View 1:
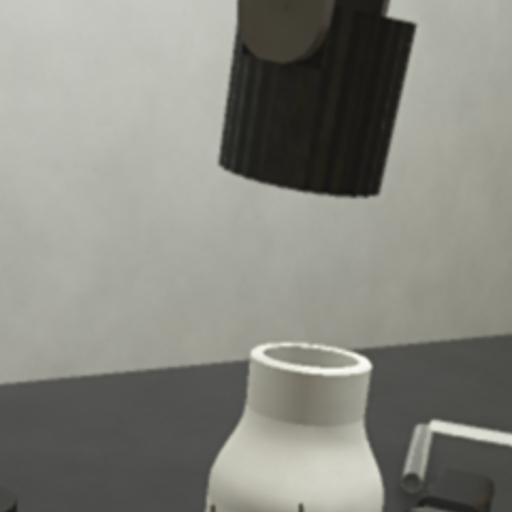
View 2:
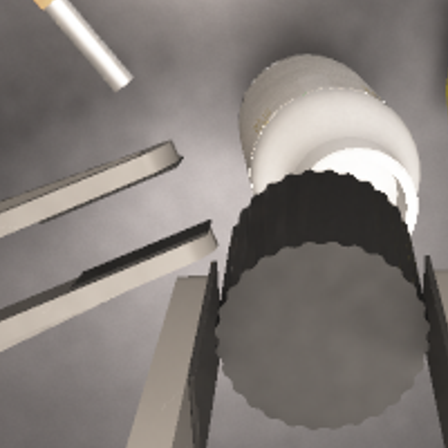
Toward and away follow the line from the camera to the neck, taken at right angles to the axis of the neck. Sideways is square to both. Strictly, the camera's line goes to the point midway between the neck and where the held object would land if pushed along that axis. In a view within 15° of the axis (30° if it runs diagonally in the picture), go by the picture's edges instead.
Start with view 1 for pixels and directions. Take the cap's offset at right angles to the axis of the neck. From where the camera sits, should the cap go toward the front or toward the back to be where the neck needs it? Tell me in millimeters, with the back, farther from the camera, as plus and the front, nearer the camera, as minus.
+11 mm
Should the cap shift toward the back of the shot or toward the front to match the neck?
Toward the back
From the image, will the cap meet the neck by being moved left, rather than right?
No
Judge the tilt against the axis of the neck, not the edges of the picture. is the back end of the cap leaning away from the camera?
no
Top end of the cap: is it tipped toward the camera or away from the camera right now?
toward
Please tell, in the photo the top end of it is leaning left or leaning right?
right
